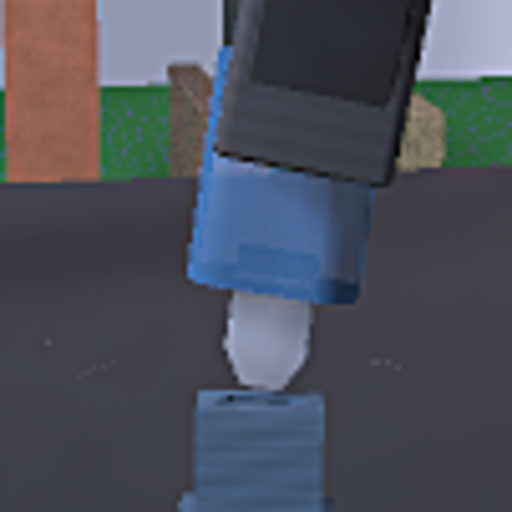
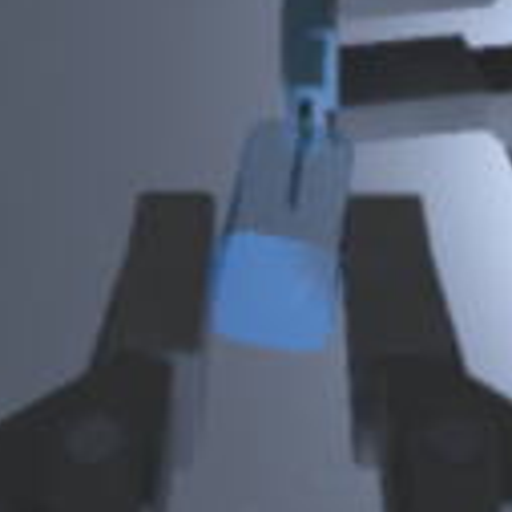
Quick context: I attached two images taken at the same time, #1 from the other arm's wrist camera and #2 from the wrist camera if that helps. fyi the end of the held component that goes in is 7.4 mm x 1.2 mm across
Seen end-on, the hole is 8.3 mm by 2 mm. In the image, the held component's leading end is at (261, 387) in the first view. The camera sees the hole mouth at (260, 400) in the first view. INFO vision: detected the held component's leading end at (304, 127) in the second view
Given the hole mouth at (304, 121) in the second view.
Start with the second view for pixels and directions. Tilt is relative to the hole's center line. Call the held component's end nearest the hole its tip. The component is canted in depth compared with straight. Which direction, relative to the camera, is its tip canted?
Away from the camera

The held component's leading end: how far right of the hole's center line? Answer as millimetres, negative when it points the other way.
0.0

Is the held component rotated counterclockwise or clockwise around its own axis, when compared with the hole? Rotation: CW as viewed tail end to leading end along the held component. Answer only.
Clockwise

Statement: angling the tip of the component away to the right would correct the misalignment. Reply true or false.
false

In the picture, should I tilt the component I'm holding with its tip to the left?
Yes
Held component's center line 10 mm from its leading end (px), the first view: (276, 279)
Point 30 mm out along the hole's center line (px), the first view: (268, 72)
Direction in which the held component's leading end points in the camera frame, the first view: [-0.14, 0.99, 0.05]
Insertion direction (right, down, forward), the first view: [-0.02, 0.99, 0.11]
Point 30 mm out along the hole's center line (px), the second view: (292, 307)
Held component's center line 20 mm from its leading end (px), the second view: (286, 229)
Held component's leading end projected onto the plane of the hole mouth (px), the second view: (305, 121)
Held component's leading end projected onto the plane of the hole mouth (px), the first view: (260, 400)
